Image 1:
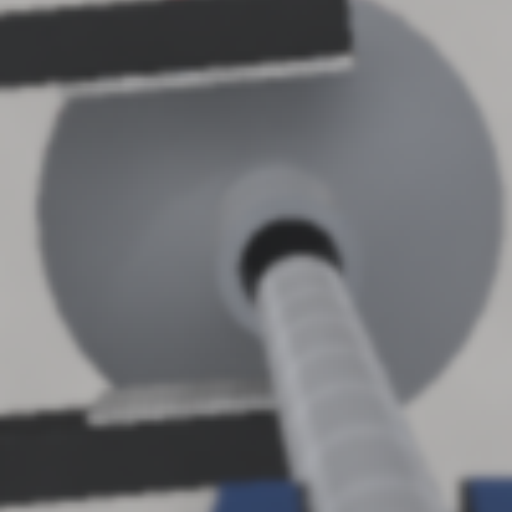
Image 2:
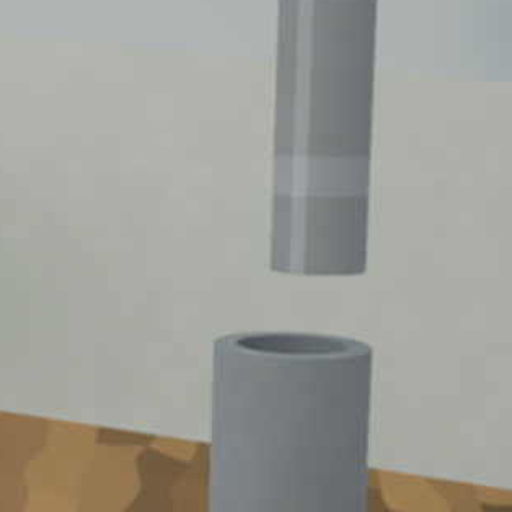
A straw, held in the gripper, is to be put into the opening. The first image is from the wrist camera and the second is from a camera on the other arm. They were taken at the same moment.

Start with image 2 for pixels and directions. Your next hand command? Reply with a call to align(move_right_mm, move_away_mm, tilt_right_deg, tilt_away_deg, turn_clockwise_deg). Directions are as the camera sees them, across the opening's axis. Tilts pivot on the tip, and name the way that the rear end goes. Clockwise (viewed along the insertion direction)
align(-2.0, -1.1, 0, 0, 0)
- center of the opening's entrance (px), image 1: [290, 269]
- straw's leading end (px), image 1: [301, 301]
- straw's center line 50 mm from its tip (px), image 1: [330, 388]
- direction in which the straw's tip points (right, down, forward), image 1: [-0.01, 0.06, 1.00]
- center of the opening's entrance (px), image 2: [291, 344]
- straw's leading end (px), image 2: [317, 270]
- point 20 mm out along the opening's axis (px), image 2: [299, 114]
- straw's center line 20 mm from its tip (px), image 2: [325, 37]
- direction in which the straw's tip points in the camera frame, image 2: [0.00, 0.99, 0.13]
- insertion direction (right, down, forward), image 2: [0.00, 0.99, 0.13]
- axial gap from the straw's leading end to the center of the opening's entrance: 0.0065 m
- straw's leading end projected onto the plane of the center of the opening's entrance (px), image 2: [314, 343]
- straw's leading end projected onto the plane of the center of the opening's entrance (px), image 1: [298, 292]
